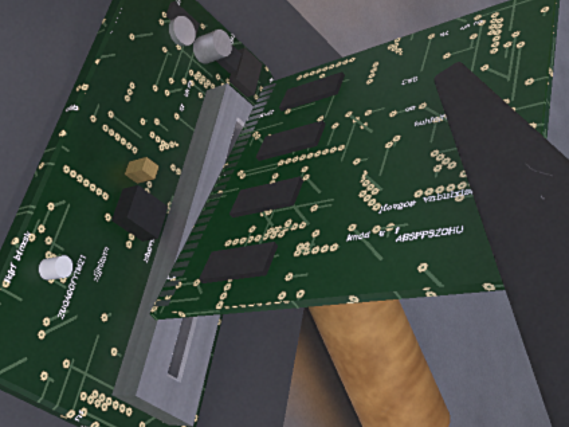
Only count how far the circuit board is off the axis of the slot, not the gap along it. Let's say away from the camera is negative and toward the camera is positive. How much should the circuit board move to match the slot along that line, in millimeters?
-14.4 mm

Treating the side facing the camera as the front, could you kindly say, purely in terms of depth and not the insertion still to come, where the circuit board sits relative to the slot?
In front of it

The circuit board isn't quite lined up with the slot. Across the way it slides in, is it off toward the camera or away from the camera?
toward

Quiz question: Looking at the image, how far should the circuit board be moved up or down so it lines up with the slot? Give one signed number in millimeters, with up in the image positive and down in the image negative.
-9.8 mm

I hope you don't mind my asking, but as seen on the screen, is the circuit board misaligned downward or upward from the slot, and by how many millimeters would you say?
Upward, 9.8 mm

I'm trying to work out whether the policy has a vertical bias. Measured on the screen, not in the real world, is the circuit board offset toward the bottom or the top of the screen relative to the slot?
Top

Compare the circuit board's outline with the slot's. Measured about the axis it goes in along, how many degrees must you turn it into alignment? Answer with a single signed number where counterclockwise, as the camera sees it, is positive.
+12 degrees
